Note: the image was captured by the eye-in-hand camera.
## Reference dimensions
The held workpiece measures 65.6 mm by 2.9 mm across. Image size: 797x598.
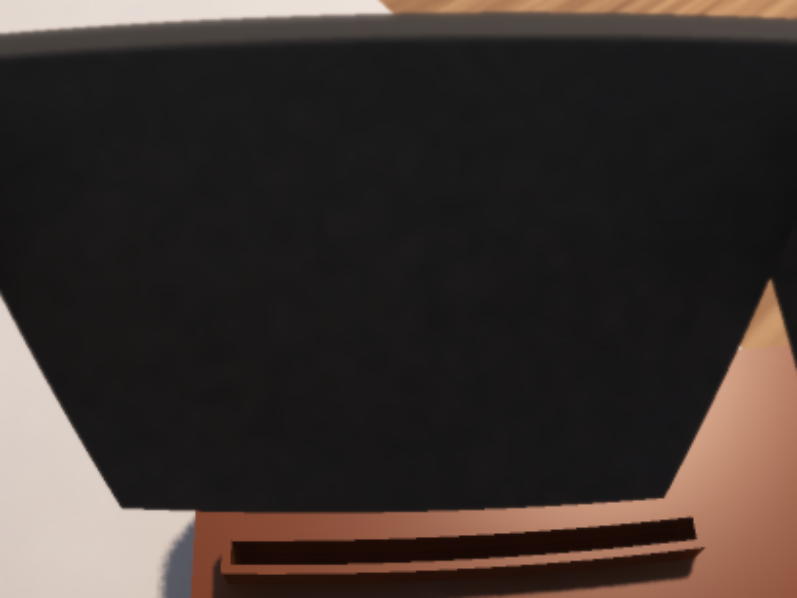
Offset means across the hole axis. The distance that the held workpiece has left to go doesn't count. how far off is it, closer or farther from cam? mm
closer, 2.4 mm
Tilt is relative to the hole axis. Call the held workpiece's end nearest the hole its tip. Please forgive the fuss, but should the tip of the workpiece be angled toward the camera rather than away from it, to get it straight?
No
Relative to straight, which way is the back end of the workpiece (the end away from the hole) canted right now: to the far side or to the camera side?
Far side
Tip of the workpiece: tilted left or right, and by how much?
Right by 2°
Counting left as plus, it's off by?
10.5 mm
